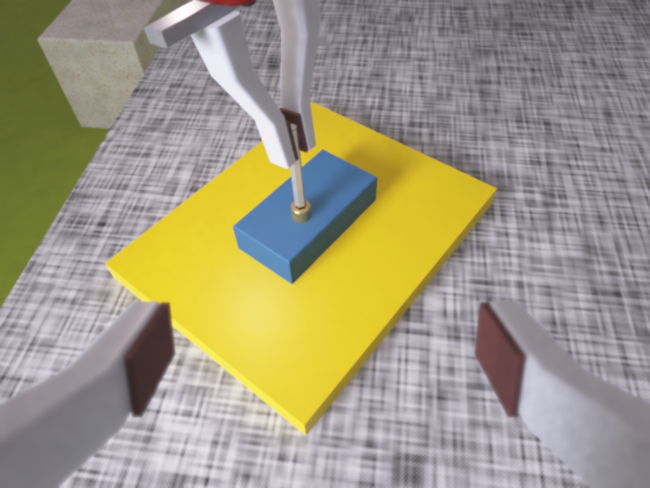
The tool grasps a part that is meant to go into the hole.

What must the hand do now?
It's lined up and straight, so guide it straight in.
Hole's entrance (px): (300, 205)
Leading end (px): (300, 204)
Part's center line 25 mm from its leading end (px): (296, 169)
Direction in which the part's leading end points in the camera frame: [0.04, 0.61, 0.79]
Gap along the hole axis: 1.2 mm
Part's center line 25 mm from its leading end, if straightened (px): (296, 169)
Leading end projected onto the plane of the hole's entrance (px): (300, 205)
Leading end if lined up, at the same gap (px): (300, 204)
